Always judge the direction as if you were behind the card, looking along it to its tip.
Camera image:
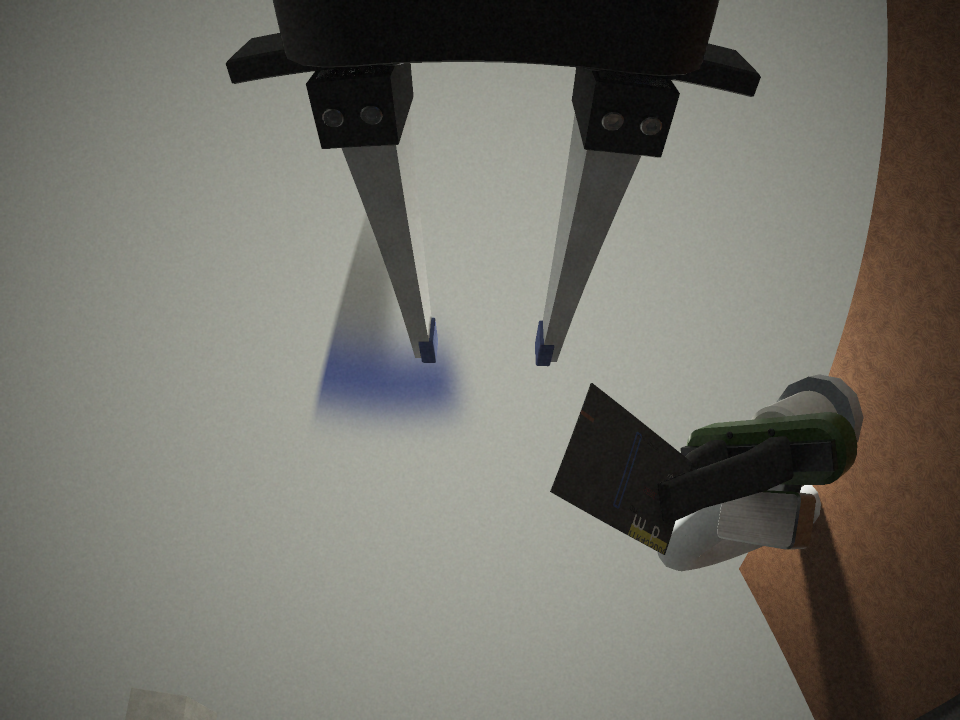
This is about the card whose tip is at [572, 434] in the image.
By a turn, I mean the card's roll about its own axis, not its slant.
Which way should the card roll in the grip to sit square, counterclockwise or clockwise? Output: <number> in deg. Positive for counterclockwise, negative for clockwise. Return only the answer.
6

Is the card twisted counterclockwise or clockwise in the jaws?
Clockwise
